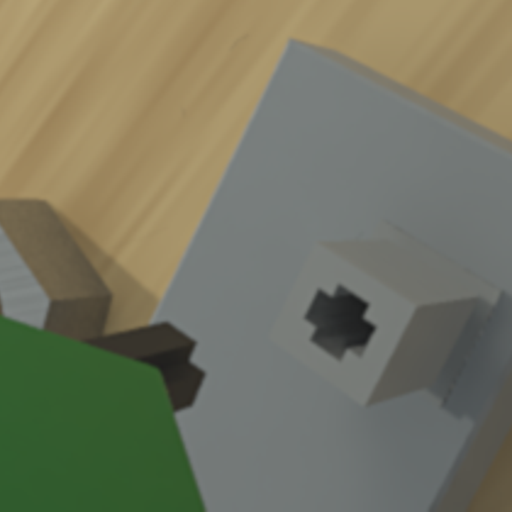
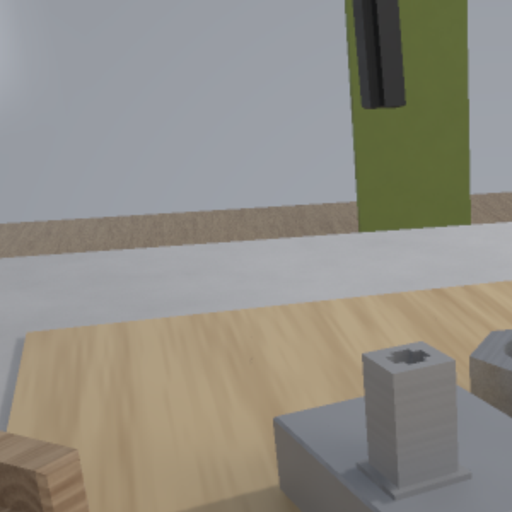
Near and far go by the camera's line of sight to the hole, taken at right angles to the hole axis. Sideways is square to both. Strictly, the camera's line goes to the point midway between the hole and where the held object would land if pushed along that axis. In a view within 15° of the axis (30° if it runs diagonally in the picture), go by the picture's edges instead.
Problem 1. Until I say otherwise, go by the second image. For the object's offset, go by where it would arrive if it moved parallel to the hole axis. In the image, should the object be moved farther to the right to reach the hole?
Yes

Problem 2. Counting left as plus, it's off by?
2 mm

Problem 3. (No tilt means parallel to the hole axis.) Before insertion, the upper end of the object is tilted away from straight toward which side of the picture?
Left

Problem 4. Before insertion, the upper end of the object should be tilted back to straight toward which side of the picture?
Right

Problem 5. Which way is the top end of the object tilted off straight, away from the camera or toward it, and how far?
Away from the camera, 3 degrees

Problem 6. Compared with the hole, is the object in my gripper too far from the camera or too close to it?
It's too close to the camera.

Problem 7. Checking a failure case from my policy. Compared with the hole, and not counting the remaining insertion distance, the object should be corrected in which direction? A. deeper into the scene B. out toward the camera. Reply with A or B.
A

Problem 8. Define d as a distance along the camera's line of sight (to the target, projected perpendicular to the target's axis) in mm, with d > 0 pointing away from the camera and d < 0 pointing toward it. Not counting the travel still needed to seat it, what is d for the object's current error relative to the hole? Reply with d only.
-3
